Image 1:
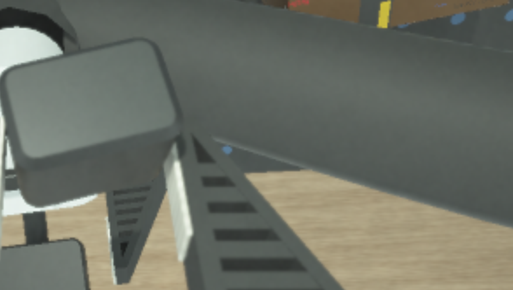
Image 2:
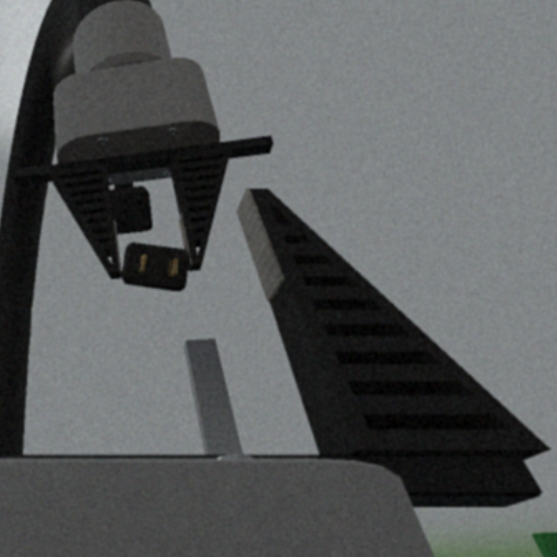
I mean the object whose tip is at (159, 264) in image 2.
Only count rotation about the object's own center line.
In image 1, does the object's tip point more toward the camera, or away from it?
away
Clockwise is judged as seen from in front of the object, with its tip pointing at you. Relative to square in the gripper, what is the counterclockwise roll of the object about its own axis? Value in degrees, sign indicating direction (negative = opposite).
-14.1
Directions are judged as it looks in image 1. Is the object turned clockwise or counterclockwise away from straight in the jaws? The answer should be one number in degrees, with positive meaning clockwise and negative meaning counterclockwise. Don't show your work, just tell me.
-14.1
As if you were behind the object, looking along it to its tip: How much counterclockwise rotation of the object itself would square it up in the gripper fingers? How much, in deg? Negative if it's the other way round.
-14.1
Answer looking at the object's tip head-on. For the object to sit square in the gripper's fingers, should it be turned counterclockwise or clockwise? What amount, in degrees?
14.1 deg counterclockwise
